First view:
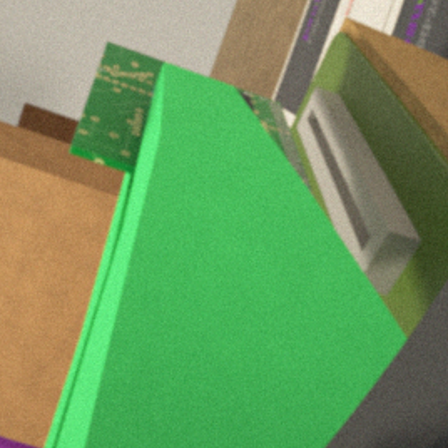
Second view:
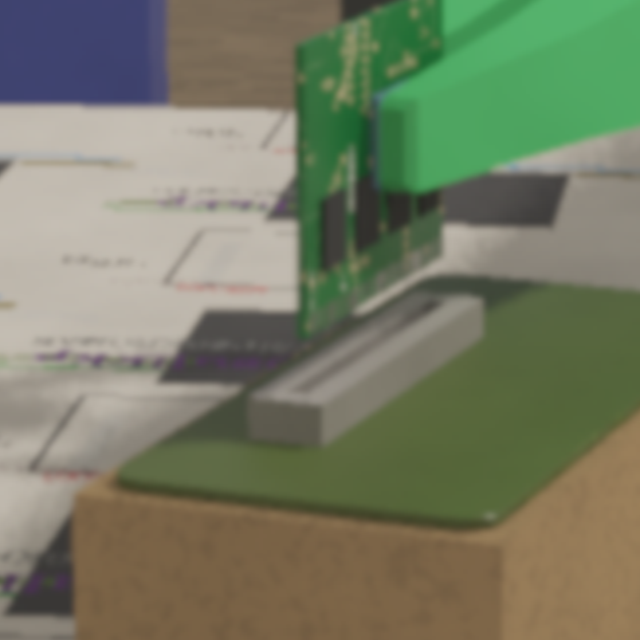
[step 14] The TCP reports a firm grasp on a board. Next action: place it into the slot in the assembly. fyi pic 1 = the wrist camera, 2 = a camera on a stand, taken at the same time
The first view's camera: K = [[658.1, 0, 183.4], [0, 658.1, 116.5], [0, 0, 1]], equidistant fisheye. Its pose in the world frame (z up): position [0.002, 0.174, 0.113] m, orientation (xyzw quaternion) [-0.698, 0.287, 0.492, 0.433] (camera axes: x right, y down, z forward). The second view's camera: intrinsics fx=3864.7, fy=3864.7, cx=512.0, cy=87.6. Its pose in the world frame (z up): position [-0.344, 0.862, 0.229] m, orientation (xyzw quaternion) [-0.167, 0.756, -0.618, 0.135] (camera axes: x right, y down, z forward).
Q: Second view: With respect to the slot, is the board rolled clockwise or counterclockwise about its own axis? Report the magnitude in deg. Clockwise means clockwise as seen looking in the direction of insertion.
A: 0 degrees

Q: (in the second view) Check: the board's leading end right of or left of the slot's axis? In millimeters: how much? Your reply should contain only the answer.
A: Right, 0.5 mm
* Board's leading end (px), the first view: [298, 157]
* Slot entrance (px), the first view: [333, 167]
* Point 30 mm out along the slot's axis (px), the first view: [210, 124]
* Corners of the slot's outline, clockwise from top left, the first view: [312, 107], [370, 237], [361, 252], [306, 118]
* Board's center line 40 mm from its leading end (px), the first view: [128, 98]
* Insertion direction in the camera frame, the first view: [0.94, 0.32, 0.14]
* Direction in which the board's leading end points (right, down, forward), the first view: [0.93, 0.32, 0.15]
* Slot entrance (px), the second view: [370, 345]
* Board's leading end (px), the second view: [373, 296]
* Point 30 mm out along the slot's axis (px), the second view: [369, 171]
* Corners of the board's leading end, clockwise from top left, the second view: [299, 337], [433, 257], [441, 258], [308, 338]
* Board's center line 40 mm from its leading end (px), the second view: [372, 62]
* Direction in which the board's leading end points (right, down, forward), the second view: [0.00, 0.98, 0.19]
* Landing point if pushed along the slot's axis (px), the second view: [373, 345]
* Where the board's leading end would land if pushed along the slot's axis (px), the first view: [332, 169]

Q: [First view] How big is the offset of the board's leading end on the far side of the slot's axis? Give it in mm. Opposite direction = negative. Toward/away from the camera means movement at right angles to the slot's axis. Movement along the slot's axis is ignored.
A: +0.2

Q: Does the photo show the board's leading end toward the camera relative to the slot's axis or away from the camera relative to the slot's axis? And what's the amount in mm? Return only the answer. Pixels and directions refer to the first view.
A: Away, 0.2 mm
